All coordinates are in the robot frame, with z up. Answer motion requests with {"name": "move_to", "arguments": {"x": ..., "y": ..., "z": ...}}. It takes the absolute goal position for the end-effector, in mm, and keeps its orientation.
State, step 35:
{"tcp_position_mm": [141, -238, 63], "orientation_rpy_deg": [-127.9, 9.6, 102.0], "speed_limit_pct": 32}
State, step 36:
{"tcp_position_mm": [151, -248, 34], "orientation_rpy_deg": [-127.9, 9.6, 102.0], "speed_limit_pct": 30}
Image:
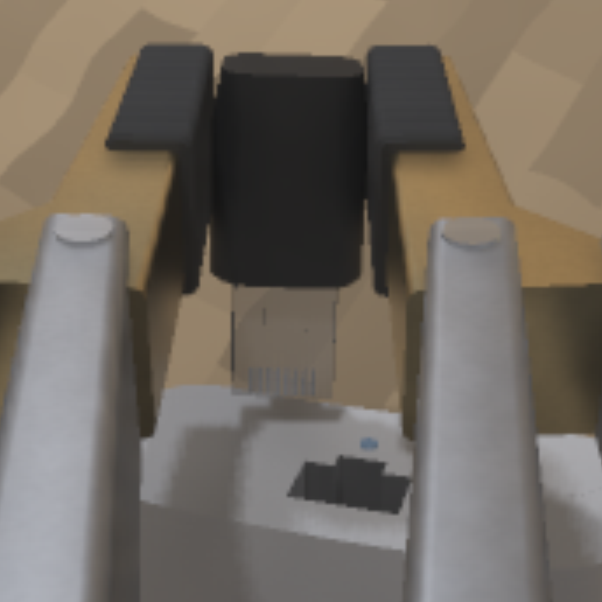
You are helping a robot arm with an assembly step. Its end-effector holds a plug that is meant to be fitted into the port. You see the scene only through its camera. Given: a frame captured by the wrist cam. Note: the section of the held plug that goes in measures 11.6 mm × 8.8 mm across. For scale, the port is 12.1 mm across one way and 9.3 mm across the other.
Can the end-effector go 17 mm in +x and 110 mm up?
{"name": "move_to", "arguments": {"x": 168, "y": -248, "z": 144}}
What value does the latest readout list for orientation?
[-127.9, 9.6, 102.0]
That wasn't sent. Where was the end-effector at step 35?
[141, -238, 63]
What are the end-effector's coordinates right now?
[151, -248, 34]
